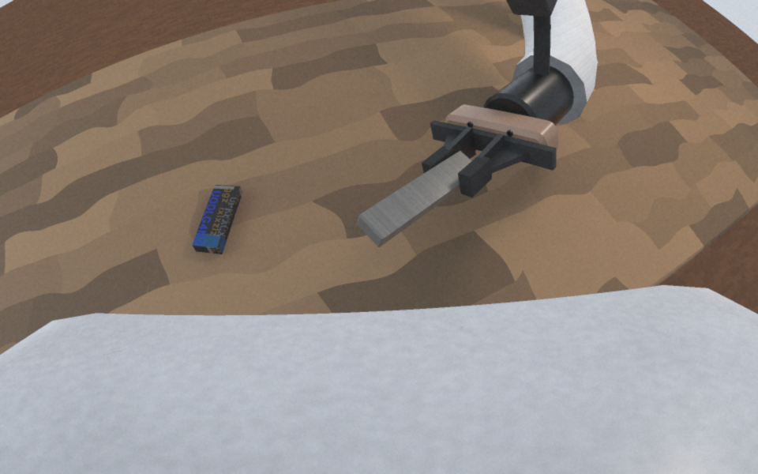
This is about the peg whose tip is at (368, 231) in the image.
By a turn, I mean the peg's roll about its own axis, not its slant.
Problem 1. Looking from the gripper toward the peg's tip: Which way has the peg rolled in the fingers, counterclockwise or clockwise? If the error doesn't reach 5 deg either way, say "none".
counterclockwise
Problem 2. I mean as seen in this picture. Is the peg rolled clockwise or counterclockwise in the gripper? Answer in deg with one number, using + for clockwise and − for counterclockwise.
30.9
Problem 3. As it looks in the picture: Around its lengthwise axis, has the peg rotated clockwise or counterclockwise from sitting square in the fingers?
clockwise
